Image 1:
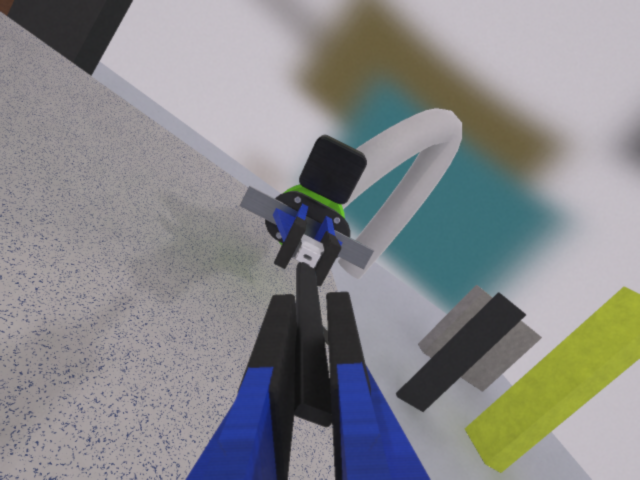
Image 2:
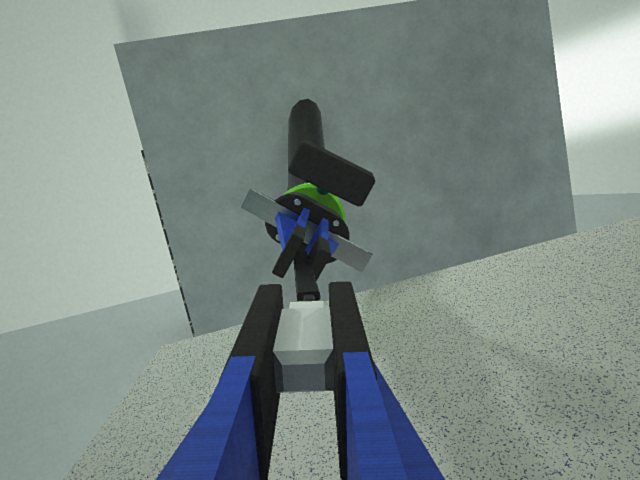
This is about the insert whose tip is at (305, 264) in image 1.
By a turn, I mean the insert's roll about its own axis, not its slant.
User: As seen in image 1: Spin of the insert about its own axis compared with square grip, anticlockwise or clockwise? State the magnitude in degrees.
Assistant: 31 degrees clockwise

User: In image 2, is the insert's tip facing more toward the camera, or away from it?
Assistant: Toward

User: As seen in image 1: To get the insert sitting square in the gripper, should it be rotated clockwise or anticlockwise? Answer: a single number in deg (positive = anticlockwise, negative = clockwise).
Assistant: 31
